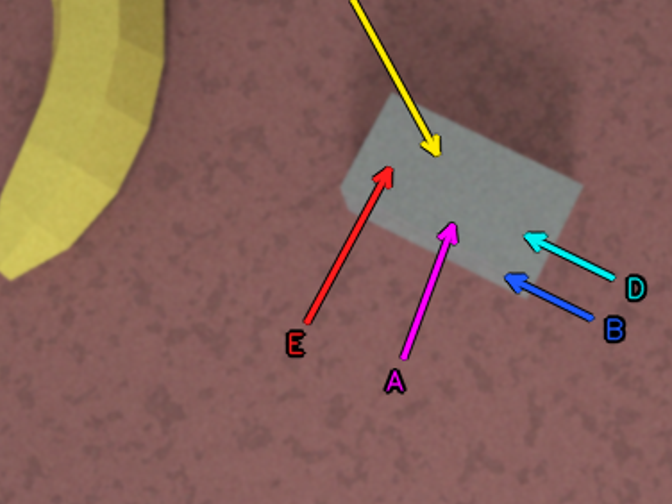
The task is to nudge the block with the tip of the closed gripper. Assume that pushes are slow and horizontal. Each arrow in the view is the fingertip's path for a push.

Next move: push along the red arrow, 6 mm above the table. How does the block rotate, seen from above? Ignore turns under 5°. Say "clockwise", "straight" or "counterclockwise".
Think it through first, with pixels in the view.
The push goes from (307, 321) to (388, 170).
In the view, it goes mostly up.
The center of mass is at (461, 198). Projected to the push's height, it's at (460, 204).
The push's line passes left of the center of mass.
Pushing up, left of the center of mass, turns it clockwise.
Answer: clockwise
